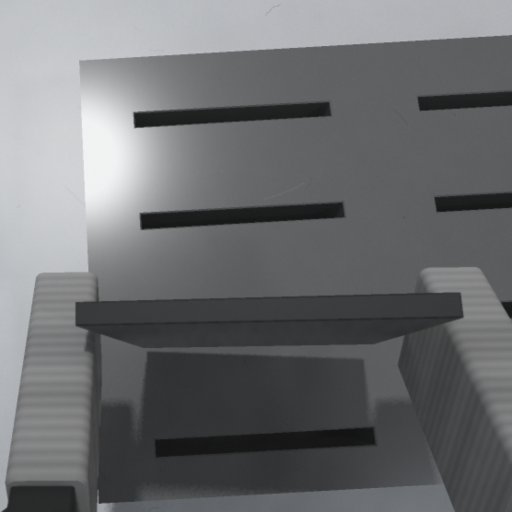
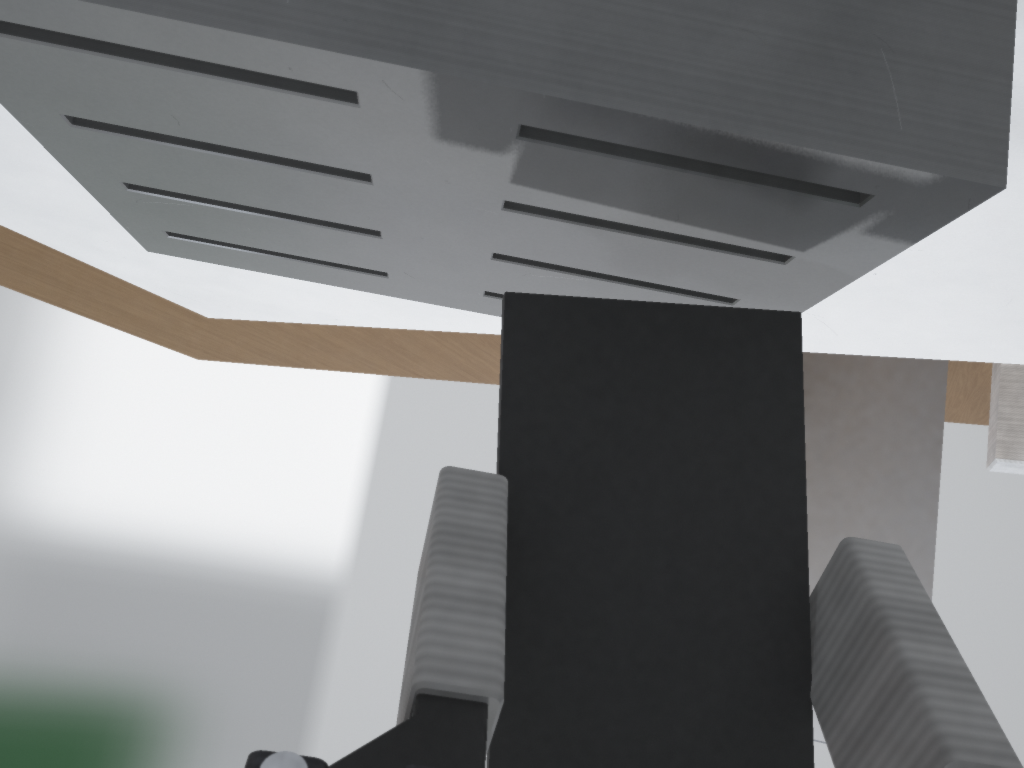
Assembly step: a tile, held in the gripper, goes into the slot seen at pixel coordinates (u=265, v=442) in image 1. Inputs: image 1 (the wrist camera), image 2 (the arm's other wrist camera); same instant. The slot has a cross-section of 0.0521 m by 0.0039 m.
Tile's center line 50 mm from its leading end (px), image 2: (653, 606)
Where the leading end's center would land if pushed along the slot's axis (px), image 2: (664, 227)
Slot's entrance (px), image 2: (694, 167)
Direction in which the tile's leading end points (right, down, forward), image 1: [0.15, 0.27, 0.95]
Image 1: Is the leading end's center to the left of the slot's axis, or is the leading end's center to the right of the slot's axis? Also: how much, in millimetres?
Left, 3.2 mm
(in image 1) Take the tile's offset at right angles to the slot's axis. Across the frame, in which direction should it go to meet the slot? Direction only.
right
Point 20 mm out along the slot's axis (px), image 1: (280, 449)
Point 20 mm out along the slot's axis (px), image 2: (677, 297)
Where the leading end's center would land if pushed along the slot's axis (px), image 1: (247, 341)
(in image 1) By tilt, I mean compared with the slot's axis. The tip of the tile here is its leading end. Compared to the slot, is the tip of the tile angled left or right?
Right.
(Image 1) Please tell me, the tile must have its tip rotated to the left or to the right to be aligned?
To the left.
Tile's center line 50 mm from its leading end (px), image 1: (259, 323)
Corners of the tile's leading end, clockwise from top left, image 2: (504, 291), (801, 311), (792, 316), (502, 296)
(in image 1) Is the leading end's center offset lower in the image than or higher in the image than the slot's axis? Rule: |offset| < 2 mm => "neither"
Higher
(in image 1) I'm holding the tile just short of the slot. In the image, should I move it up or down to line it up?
down
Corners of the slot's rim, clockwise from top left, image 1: (154, 439), (373, 427), (376, 444), (156, 457)
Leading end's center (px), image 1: (255, 338)
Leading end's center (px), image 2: (653, 304)
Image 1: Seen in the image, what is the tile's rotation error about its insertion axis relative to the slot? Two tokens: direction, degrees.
clockwise 3
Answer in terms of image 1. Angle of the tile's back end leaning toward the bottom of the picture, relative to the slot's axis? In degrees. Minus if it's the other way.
0
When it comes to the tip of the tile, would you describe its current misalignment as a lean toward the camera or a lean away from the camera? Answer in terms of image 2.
Toward
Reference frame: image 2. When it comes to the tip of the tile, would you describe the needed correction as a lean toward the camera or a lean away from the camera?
Away
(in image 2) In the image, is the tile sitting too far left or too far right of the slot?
Left
